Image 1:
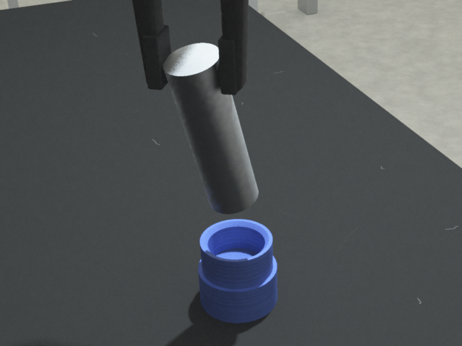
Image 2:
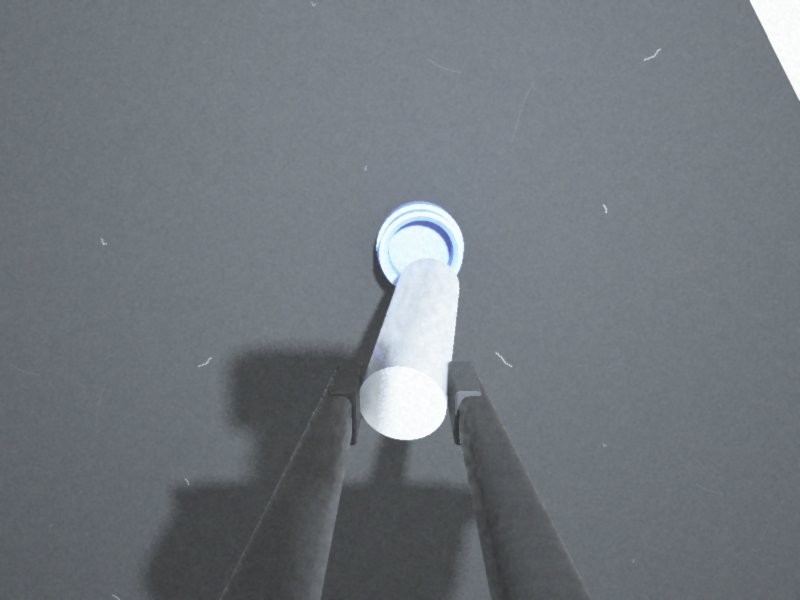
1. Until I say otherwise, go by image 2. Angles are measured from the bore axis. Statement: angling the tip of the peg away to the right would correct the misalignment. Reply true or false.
false

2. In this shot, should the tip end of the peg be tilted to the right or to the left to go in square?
It should be tilted to the left.

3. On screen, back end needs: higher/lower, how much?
Higher, 12°

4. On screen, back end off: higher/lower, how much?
Lower, 12°

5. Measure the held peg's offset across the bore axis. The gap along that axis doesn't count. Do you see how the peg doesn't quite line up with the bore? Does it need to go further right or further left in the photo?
It needs to go further left.

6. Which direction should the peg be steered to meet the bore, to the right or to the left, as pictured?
It should be steered to the left.

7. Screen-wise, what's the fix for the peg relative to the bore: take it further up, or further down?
Take it further up on the screen.
